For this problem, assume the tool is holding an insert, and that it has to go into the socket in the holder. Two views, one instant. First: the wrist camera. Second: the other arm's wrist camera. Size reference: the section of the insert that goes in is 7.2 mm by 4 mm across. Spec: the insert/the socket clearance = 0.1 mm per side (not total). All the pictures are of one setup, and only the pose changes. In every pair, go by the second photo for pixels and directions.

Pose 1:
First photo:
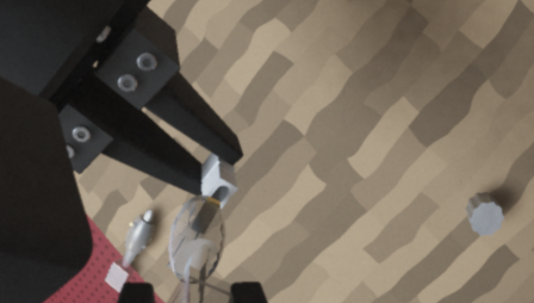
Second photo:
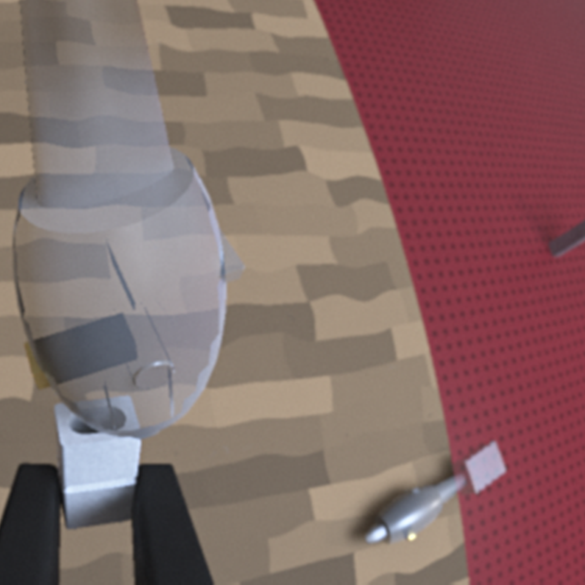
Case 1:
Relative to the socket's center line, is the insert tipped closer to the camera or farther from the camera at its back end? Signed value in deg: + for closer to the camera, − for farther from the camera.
11
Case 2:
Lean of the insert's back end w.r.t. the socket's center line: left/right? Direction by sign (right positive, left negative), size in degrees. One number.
-8
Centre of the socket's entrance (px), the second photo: (97, 419)
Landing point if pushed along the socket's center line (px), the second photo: (144, 444)

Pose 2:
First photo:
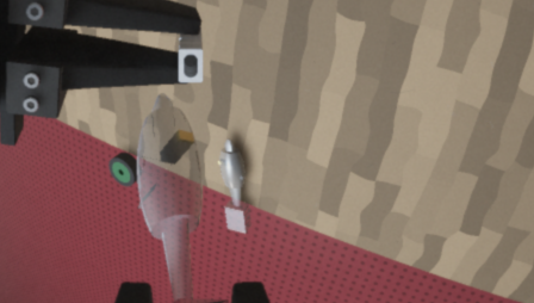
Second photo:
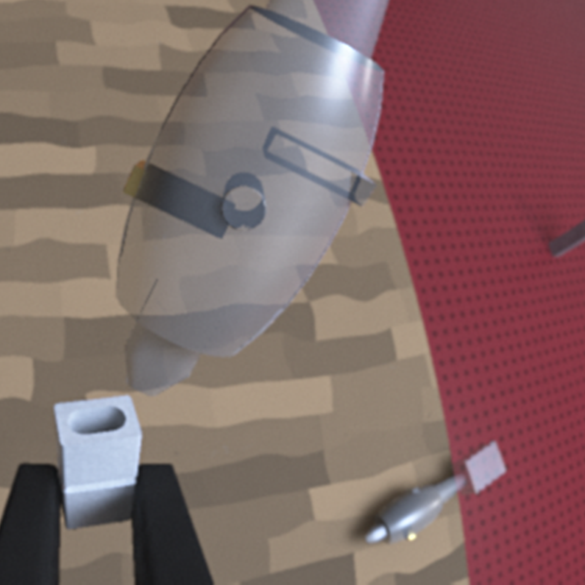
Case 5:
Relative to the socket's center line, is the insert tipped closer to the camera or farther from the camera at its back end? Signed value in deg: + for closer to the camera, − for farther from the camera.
-13
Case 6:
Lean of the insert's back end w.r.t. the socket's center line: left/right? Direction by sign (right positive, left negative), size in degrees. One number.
20
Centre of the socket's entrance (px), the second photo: (97, 419)
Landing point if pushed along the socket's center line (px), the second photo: (133, 465)

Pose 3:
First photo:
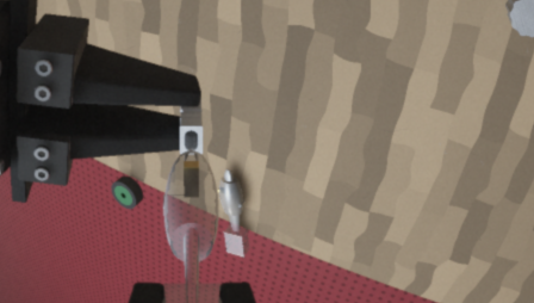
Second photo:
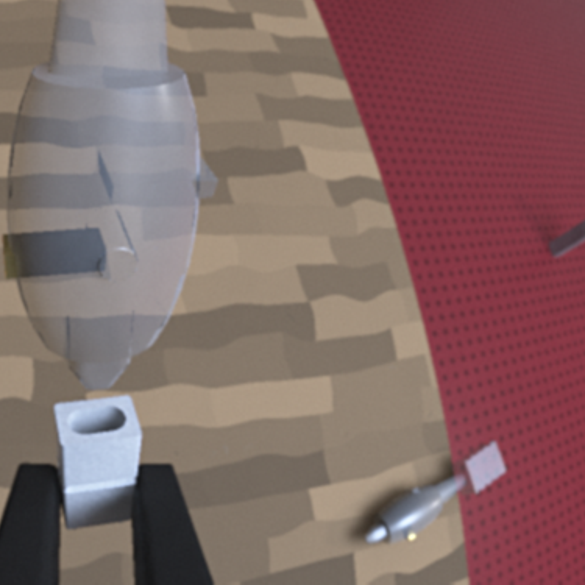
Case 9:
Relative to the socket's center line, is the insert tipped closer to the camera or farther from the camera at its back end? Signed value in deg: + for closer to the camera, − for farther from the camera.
0
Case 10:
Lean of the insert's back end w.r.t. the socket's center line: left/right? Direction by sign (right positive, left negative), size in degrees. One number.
0
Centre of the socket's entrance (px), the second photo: (97, 419)
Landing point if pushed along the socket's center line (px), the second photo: (97, 419)

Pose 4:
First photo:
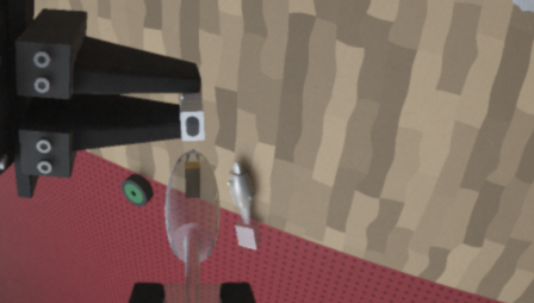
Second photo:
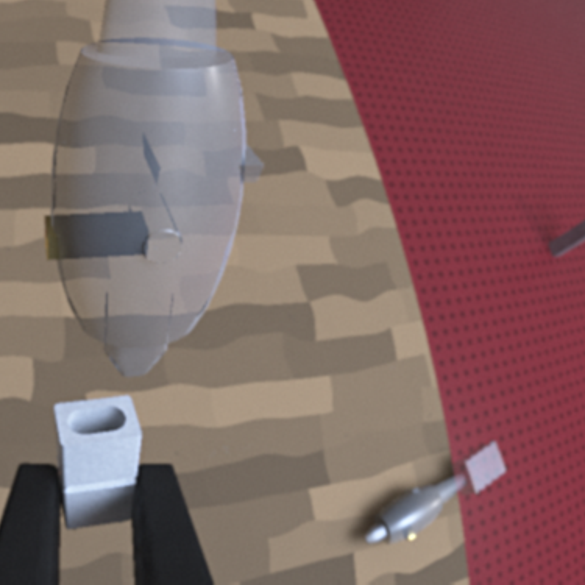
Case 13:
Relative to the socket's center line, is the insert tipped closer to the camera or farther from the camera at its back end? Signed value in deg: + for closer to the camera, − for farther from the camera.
0
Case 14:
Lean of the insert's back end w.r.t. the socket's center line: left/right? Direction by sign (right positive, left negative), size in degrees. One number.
0
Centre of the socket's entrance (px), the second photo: (97, 419)
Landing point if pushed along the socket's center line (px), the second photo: (129, 416)

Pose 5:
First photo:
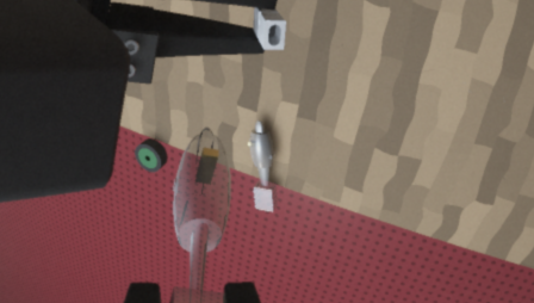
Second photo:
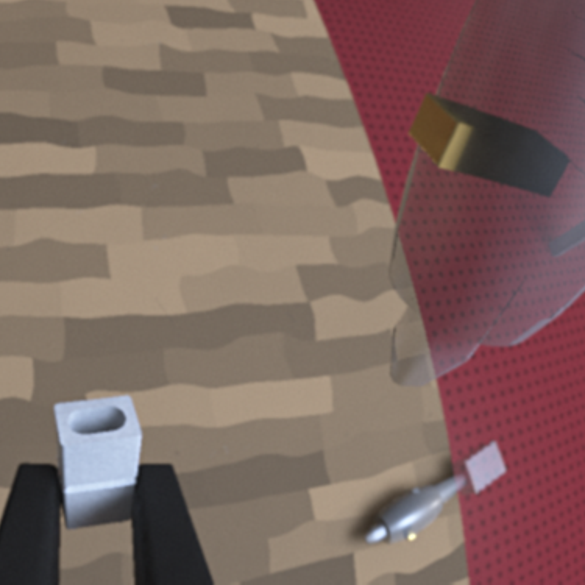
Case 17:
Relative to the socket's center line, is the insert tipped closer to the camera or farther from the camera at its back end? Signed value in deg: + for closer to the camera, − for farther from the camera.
1
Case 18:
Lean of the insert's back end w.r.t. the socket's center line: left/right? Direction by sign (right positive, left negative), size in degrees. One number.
10
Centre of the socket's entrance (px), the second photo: (97, 419)
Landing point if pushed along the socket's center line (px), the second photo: (309, 549)
